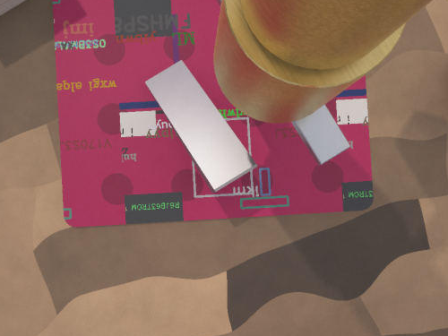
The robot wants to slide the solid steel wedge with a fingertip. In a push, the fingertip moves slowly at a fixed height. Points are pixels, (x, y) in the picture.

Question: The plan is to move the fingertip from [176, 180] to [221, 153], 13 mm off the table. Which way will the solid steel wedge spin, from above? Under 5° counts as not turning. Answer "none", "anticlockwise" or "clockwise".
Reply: anticlockwise
